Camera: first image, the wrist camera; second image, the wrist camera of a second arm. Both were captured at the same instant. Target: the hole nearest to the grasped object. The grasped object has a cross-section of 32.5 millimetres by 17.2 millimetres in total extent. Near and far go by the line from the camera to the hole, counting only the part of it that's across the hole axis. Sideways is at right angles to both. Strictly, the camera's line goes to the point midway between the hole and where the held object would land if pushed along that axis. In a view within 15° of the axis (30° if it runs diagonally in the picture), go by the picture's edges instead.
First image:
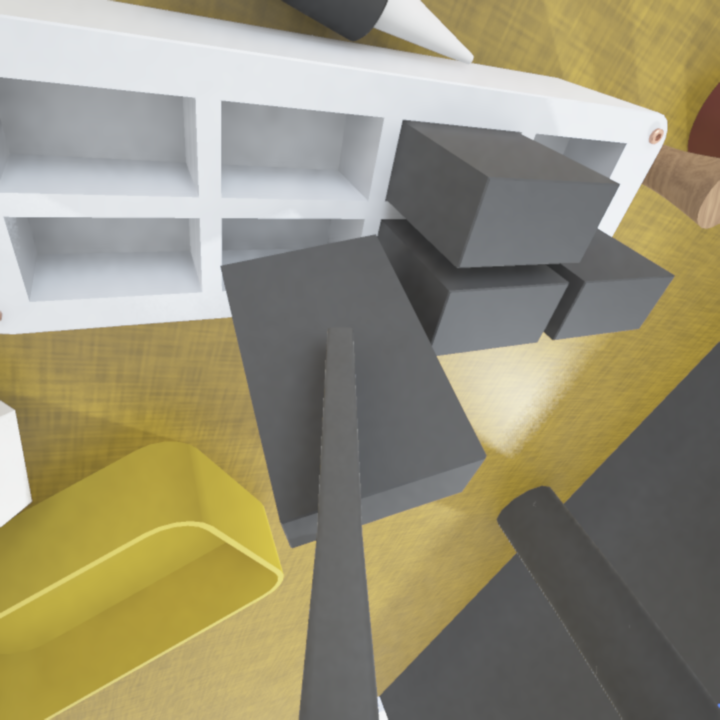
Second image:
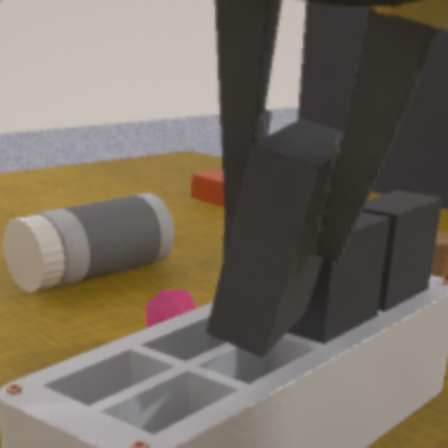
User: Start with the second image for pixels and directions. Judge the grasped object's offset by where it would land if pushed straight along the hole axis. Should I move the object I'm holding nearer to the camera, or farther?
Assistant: I should move it farther.
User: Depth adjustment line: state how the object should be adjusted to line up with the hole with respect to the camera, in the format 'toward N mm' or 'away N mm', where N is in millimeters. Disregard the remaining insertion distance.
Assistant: away 1 mm
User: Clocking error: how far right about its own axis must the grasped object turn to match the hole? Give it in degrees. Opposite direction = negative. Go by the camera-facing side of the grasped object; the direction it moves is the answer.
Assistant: -14
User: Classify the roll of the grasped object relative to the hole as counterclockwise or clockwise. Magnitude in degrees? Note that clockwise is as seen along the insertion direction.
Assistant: 14 degrees counterclockwise
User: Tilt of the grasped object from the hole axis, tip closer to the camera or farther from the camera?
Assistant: farther
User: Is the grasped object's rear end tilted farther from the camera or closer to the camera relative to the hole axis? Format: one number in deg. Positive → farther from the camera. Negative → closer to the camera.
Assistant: -9
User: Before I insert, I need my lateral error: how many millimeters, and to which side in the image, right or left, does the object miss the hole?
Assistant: 1 mm, left
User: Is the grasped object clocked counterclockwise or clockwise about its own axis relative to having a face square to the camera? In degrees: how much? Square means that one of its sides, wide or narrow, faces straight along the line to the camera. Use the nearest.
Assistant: 16 degrees clockwise
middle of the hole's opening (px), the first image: [294, 254]
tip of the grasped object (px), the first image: [302, 277]
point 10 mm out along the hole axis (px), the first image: [307, 276]
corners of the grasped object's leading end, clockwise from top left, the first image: [219, 264], [375, 233], [370, 288], [235, 318]
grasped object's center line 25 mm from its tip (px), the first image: [335, 370]
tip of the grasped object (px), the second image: [257, 323]
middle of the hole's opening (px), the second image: [258, 356]
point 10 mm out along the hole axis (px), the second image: [260, 324]
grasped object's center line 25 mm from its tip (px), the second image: [280, 242]
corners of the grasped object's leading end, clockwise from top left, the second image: [205, 333], [252, 291], [305, 313], [262, 359]
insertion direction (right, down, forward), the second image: [-0.01, 0.89, 0.46]
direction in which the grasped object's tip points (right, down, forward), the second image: [-0.19, 0.78, 0.59]
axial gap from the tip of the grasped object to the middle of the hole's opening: 1.1 cm
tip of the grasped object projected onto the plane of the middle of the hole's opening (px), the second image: [255, 358]
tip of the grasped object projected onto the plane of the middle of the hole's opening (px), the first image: [289, 254]
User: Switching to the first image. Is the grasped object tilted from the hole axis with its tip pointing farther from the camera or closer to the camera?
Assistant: closer
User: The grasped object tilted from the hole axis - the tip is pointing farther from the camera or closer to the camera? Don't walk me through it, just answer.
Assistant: closer
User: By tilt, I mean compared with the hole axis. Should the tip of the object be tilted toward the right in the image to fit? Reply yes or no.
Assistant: no
